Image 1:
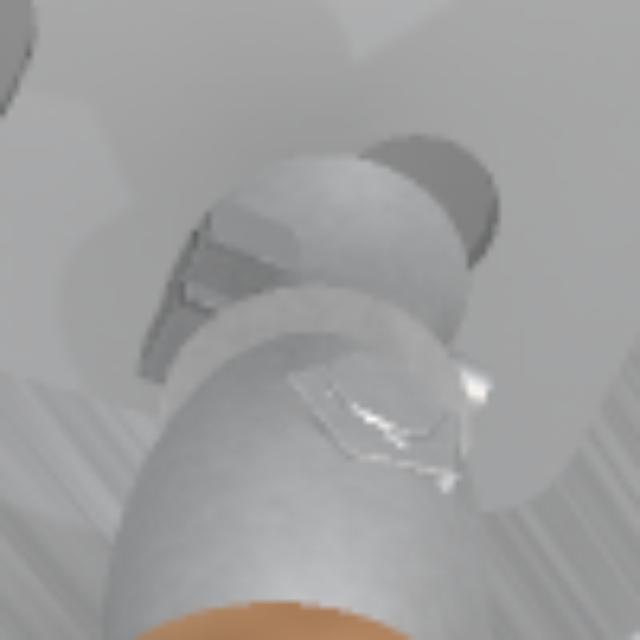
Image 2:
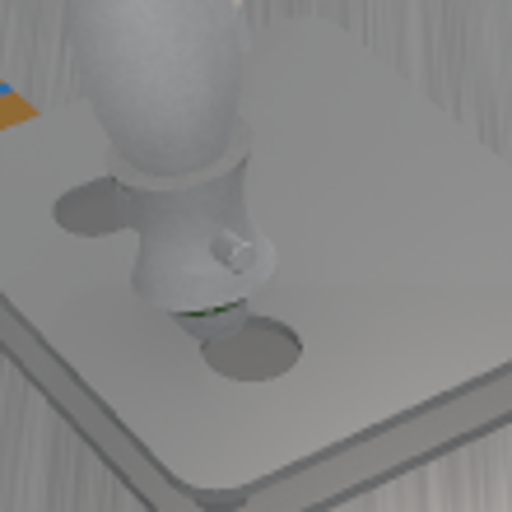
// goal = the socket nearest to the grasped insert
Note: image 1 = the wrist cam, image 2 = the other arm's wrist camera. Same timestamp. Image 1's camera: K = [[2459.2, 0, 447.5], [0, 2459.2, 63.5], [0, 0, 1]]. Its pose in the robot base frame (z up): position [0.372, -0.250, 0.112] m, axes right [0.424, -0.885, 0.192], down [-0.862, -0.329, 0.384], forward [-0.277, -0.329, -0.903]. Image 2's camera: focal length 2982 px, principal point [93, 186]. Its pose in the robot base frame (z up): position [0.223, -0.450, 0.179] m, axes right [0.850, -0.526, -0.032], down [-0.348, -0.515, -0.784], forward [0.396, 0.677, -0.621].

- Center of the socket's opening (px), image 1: [410, 217]
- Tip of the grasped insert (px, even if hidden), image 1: [334, 222]
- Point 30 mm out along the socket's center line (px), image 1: [555, 573]
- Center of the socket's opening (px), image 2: [251, 347]
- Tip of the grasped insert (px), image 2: [215, 325]
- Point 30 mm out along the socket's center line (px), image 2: [251, 67]
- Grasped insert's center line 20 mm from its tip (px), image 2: [175, 131]
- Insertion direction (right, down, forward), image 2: [0.03, 0.78, 0.62]
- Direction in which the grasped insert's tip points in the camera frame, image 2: [0.19, 0.83, 0.52]
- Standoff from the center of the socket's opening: 1 mm
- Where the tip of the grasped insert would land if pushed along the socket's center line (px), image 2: [215, 330]
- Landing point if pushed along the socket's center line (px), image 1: [332, 217]
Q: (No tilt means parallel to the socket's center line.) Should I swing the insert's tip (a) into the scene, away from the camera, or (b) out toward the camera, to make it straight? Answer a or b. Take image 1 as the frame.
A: b
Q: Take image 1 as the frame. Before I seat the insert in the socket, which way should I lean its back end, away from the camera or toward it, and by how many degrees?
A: Away from the camera, by 4 degrees.
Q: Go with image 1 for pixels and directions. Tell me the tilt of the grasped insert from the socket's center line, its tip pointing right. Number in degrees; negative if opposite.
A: 10
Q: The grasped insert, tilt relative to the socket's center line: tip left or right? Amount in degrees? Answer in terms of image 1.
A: 10 degrees right
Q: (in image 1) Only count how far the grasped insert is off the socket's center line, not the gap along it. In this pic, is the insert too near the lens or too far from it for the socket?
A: Too near
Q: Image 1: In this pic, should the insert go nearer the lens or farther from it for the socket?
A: Farther
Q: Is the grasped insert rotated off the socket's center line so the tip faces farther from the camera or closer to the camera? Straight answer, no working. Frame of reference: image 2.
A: Closer
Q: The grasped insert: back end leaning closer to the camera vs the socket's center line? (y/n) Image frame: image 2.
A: No
